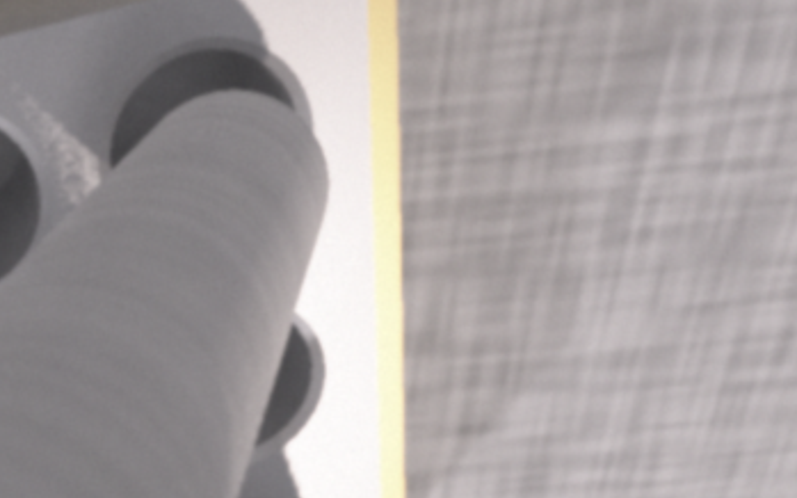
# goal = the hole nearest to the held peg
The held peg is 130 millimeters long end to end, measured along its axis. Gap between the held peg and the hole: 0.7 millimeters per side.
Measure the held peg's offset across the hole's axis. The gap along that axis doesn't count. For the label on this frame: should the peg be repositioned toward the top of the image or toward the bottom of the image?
Top
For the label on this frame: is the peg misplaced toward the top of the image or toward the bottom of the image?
Bottom
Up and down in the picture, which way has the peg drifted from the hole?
Down
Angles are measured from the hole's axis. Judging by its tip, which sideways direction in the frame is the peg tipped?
Right
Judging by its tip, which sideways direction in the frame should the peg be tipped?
Left
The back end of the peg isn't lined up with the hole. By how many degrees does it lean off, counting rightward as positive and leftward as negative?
-20°
